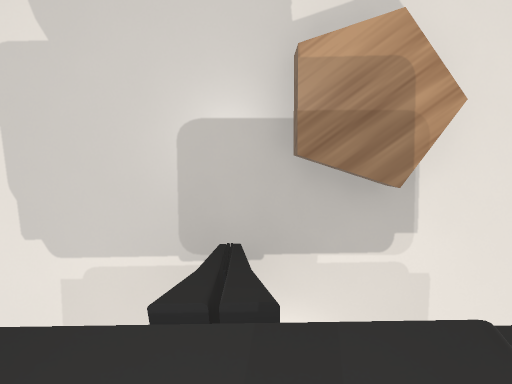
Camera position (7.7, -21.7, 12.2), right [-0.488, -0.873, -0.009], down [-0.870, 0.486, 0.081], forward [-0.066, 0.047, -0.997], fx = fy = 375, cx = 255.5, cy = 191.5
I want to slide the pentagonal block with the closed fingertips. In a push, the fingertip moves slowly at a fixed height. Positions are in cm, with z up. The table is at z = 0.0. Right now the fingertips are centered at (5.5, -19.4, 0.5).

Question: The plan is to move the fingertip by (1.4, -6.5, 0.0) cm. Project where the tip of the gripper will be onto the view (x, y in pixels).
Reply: (393, 118)

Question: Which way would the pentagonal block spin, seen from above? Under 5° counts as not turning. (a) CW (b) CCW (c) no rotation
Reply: b
